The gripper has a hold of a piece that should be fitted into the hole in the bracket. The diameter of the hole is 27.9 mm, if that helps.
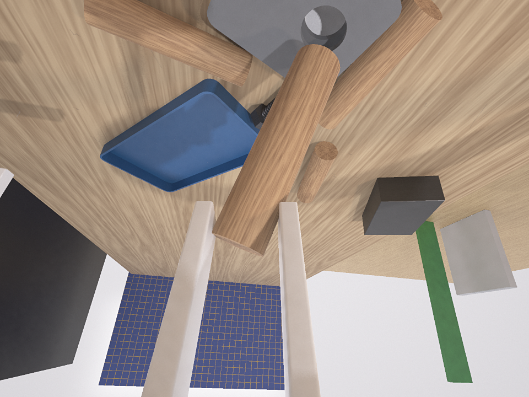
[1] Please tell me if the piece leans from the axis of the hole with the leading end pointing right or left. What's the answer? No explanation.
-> right
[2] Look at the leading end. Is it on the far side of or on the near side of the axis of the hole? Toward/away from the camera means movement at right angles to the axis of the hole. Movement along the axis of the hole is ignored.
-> far side
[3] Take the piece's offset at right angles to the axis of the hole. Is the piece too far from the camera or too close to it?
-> Too far from the camera, by 6 mm.
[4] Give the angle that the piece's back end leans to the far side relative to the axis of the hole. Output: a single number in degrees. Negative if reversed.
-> 13
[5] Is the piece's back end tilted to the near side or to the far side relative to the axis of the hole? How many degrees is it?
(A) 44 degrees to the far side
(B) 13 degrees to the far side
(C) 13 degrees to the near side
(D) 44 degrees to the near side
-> B
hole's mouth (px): [323, 31]
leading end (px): [317, 64]
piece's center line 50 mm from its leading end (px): [286, 134]
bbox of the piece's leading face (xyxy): [295, 44, 340, 82]
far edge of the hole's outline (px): [319, 53]
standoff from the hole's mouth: 25 mm
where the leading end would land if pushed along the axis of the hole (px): [320, 41]
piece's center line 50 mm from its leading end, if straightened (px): [308, 124]
